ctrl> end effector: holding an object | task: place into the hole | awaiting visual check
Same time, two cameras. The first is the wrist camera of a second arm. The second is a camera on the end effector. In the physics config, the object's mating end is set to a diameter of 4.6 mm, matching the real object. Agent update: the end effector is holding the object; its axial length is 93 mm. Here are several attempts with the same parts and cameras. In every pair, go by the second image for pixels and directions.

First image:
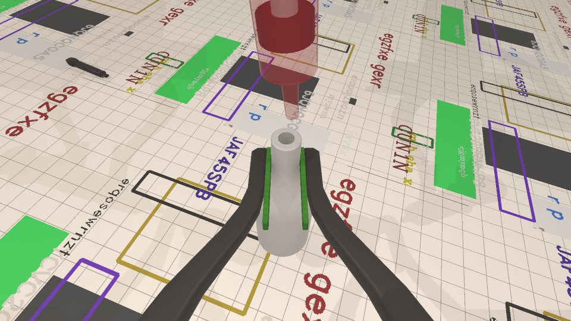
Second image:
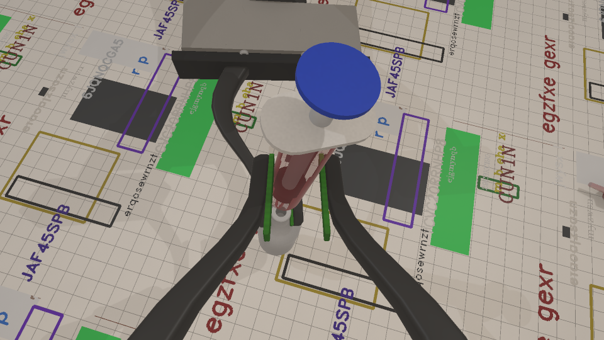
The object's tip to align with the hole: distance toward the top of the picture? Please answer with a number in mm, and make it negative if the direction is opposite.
-0.7
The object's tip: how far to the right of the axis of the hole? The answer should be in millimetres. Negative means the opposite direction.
-1.5

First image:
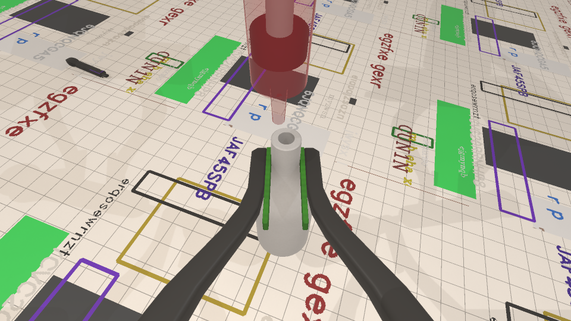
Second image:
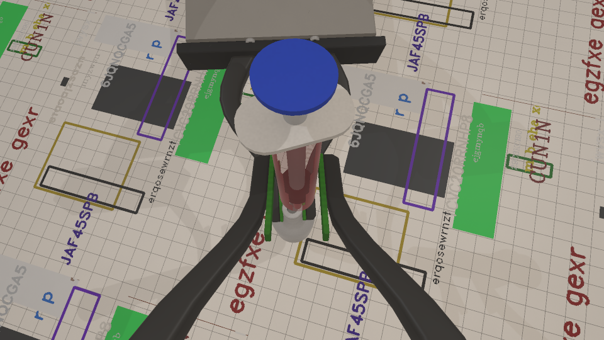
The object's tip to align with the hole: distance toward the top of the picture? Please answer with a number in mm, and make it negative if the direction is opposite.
-0.1
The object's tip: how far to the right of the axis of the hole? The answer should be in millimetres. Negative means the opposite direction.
+2.5
